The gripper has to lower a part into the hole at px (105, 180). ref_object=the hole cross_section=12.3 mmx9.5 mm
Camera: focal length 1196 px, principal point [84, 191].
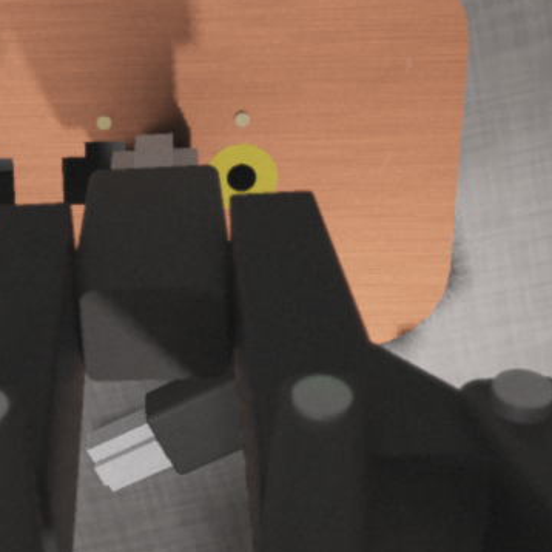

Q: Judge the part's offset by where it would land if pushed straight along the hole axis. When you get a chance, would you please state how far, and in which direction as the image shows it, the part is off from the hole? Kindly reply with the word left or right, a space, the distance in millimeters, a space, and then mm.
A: right 7.1 mm
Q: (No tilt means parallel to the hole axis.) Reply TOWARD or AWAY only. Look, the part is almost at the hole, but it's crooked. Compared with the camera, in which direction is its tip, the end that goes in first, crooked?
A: AWAY
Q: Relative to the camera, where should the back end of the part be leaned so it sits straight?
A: Away from the camera
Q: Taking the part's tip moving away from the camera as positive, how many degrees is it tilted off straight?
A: 2.1°
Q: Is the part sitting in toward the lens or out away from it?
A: in
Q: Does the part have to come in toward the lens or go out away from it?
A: out
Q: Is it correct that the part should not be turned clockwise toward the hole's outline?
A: No
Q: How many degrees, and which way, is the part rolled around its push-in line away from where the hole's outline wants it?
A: 2.3° counterclockwise.
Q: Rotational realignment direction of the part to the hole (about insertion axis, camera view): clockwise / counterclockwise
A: clockwise
